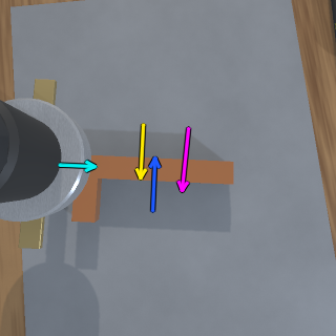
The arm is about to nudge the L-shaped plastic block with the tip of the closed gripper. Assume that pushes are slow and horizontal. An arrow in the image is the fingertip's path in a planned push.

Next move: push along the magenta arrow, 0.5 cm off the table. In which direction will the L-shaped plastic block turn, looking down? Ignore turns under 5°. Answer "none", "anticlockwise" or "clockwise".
clockwise
